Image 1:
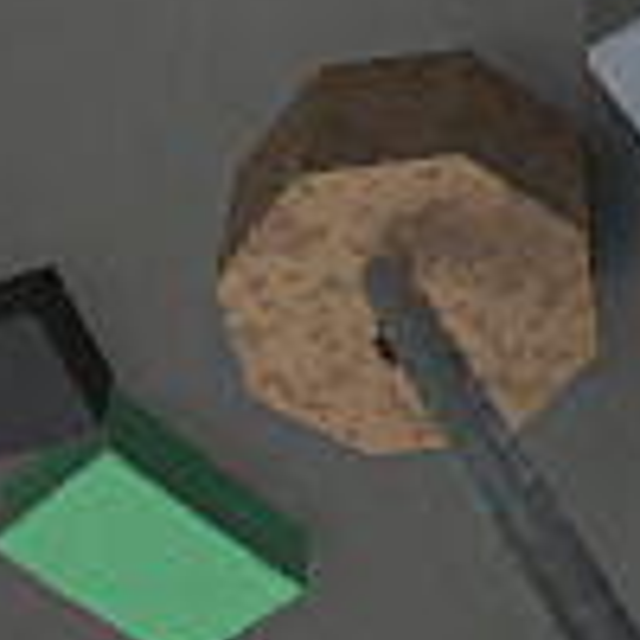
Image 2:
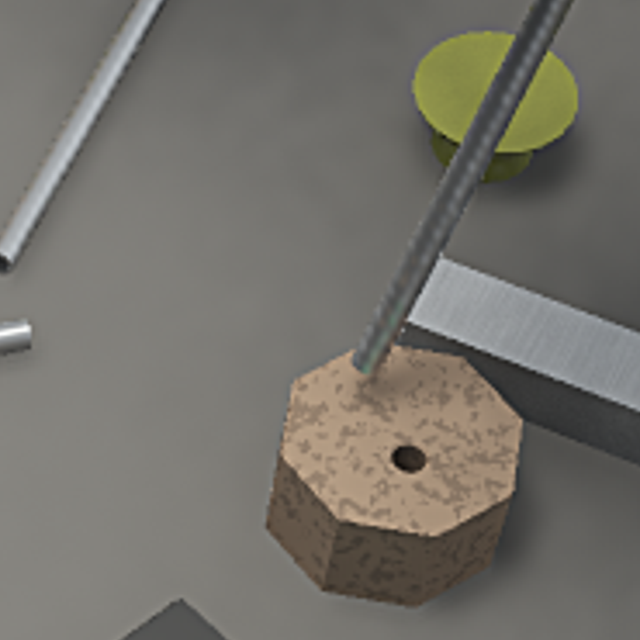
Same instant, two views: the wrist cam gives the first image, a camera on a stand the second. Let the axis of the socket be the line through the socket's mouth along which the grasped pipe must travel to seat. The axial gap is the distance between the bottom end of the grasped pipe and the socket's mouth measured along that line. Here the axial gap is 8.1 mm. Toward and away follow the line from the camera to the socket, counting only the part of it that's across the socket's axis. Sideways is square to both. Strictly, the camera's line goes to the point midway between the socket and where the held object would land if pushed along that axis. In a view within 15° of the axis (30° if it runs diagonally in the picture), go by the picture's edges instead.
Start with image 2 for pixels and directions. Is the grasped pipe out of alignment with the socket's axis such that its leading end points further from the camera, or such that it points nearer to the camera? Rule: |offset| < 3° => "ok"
nearer
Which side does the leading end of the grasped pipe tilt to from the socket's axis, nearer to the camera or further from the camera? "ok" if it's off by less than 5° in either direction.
nearer
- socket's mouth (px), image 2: x=409, y=456
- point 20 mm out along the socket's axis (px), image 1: x=398, y=468
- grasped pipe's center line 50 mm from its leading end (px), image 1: x=565, y=578
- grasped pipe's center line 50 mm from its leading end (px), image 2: x=479, y=143
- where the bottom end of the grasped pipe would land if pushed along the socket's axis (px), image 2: x=358, y=393
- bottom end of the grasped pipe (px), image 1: x=383, y=277
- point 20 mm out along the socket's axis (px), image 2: x=428, y=387
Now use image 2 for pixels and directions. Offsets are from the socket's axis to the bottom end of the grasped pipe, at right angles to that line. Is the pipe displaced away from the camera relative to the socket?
Yes
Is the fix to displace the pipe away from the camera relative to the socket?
No
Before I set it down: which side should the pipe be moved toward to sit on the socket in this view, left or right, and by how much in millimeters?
Right, 12.5 millimeters
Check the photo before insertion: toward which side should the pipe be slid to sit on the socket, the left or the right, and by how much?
The right, 12.5 mm
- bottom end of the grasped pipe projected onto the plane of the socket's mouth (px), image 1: x=387, y=231
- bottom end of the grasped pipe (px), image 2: x=365, y=365
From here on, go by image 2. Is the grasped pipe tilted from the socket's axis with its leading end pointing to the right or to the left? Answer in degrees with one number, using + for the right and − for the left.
-12
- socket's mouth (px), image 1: x=402, y=347
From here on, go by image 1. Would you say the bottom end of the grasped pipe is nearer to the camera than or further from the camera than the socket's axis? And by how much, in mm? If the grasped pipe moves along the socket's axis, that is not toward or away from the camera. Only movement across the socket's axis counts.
nearer, 17.5 mm
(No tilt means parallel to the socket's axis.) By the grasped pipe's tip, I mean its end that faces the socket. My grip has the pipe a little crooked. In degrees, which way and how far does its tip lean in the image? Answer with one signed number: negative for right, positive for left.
20°
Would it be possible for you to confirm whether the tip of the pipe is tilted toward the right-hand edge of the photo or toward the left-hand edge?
It is tilted toward the left-hand edge.
